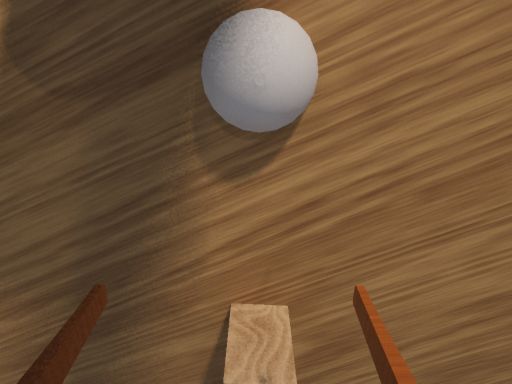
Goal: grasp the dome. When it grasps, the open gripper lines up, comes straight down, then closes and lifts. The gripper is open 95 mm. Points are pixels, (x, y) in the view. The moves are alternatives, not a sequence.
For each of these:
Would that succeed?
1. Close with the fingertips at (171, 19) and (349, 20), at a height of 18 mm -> No
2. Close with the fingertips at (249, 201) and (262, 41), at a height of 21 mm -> No
